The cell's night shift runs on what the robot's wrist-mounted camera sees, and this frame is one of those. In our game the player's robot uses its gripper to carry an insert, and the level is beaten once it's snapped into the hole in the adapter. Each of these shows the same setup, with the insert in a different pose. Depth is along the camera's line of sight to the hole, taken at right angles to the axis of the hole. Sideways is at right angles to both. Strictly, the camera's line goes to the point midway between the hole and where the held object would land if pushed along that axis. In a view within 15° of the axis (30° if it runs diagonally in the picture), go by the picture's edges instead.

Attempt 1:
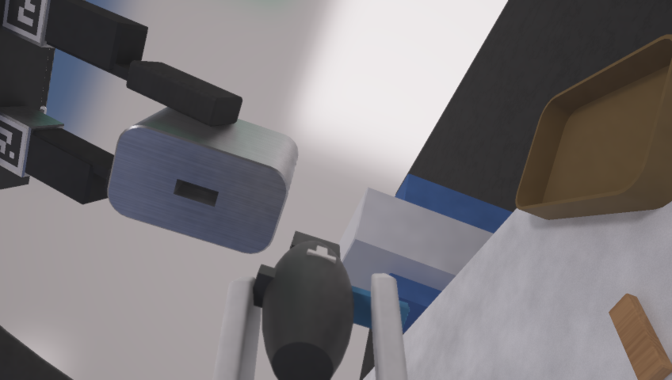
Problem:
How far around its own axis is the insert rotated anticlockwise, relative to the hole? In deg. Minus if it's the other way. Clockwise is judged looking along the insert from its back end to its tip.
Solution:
0

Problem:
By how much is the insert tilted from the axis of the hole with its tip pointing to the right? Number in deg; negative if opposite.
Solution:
3

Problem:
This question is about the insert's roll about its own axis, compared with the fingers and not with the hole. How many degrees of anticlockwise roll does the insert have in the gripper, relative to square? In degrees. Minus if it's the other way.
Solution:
-20

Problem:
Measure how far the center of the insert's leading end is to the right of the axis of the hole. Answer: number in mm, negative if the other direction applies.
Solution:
28.7
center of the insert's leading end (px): (314, 245)
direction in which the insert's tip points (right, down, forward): [-0.01, -0.19, 0.98]

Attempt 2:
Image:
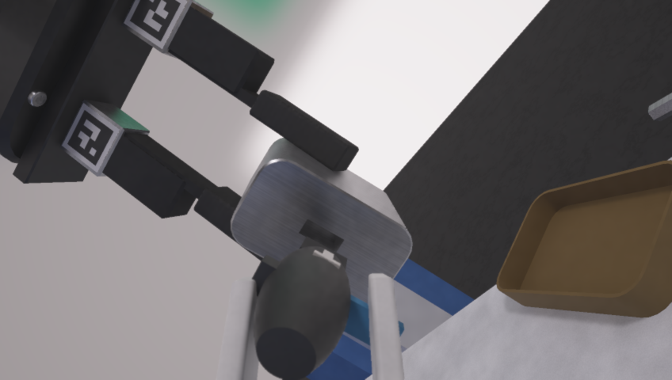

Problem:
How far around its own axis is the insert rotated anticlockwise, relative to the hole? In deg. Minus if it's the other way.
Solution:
3

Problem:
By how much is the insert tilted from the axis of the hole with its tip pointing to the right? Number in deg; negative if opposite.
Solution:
6

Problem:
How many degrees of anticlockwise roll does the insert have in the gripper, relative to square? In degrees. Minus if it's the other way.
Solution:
-30

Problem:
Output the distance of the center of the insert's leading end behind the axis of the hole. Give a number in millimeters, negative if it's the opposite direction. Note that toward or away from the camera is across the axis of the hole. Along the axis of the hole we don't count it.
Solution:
-0.1

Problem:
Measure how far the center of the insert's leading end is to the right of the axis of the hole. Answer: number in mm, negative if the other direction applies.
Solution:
0.0
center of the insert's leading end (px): (323, 254)
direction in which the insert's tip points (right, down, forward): [0.06, -0.11, 0.99]
